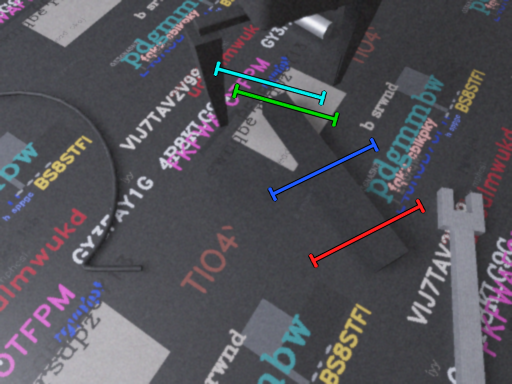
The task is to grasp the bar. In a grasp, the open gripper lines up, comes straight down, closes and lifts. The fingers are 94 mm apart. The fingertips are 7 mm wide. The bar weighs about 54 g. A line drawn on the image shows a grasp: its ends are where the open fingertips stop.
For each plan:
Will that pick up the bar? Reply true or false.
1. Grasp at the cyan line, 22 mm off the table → false
